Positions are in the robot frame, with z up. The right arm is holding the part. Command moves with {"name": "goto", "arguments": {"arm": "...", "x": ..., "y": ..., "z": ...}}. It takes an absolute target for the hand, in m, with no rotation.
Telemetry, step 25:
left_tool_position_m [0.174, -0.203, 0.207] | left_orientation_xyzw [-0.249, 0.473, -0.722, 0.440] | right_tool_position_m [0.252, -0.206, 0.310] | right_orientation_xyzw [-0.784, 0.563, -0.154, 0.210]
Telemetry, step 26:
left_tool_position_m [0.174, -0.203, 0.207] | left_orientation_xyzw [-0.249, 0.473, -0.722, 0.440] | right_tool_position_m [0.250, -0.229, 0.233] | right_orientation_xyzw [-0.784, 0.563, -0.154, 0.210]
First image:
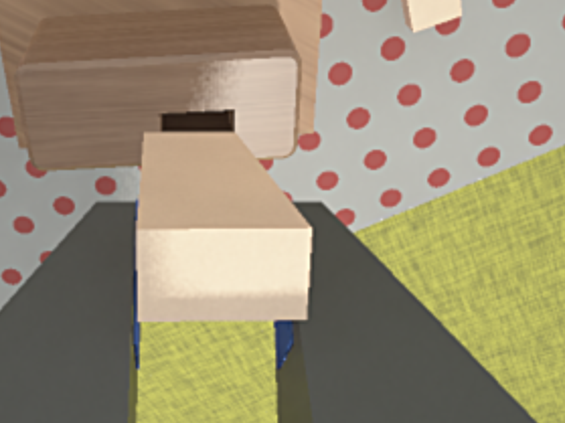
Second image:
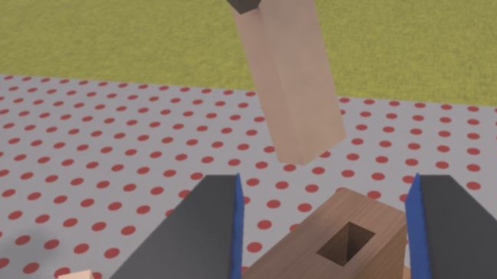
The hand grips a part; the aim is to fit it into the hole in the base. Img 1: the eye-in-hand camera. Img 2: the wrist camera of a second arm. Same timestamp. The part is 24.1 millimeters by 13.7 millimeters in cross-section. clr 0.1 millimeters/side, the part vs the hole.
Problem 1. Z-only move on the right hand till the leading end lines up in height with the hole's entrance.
{"name": "goto", "arguments": {"arm": "right", "x": 0.250, "y": -0.229, "z": 0.190}}
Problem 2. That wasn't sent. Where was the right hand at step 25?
[0.252, -0.206, 0.310]
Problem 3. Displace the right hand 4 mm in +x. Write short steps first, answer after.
Now at [0.250, -0.229, 0.233]
Move by [0.004, 0.000, 0.000]
x: 0.250 + 0.004 = 0.254
y: -0.229 + 0.000 = -0.229
z: 0.233 + 0.000 = 0.233
So: {"name": "goto", "arguments": {"arm": "right", "x": 0.254, "y": -0.229, "z": 0.233}}
